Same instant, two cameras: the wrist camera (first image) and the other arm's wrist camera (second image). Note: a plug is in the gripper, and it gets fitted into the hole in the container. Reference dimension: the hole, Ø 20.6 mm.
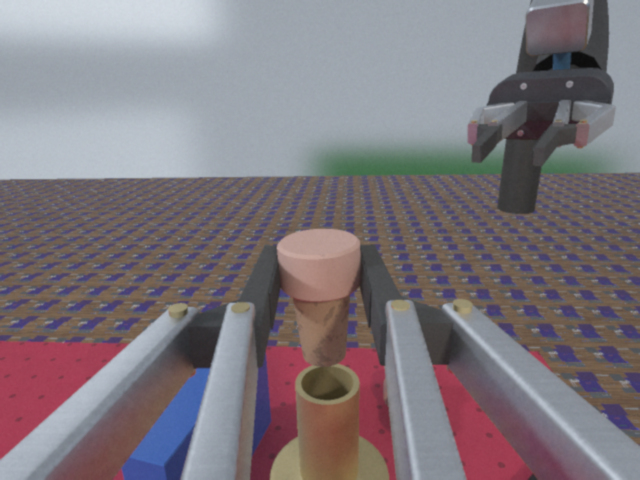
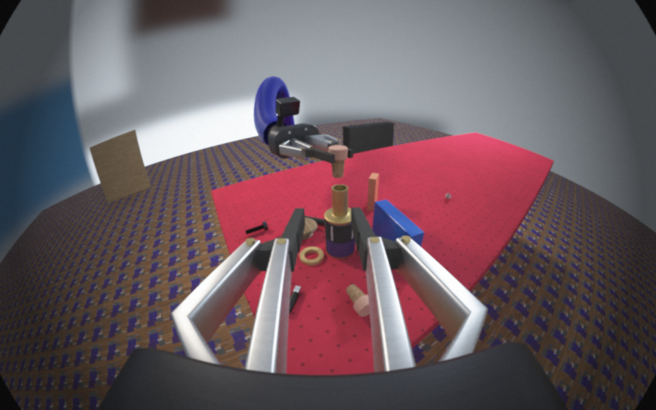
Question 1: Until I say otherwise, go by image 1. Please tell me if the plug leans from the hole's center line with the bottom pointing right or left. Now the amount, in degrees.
right, 1 deg
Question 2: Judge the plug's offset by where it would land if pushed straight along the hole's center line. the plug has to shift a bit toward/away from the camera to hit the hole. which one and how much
away, 5.5 mm
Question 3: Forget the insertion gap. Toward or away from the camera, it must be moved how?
Away from the camera
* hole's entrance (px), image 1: [327, 382]
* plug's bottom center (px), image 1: [324, 353]
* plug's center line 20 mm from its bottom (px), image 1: [321, 305]
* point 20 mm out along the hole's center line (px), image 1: [326, 338]
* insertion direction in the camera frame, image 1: [0.02, 0.94, 0.33]
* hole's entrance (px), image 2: [339, 187]
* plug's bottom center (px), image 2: [337, 176]
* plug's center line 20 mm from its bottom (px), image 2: [337, 163]
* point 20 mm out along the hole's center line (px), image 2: [339, 175]
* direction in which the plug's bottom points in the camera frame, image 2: [0.01, 0.88, 0.48]
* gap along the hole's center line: 17.0 mm
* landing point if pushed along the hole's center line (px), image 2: [338, 186]
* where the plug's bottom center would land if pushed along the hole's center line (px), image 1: [325, 391]
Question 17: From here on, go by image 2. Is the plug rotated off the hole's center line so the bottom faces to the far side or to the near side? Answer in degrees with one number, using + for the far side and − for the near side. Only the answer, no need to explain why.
-1
